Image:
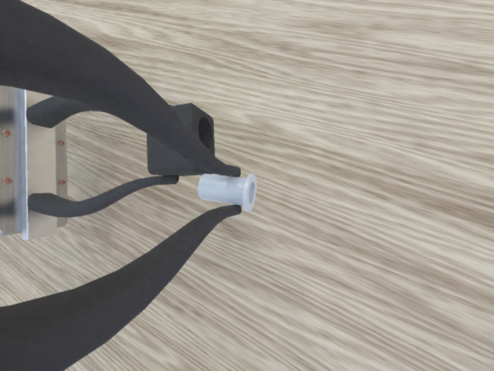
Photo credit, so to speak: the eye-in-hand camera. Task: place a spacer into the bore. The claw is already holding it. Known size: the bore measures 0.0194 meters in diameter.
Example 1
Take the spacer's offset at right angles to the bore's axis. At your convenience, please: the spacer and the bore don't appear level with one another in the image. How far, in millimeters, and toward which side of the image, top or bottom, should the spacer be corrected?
Toward the top, 31.6 mm
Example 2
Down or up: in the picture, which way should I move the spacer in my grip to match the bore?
up
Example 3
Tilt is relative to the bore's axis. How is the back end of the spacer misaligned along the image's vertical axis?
Tilted down
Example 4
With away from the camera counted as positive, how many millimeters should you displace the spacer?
13.3 mm
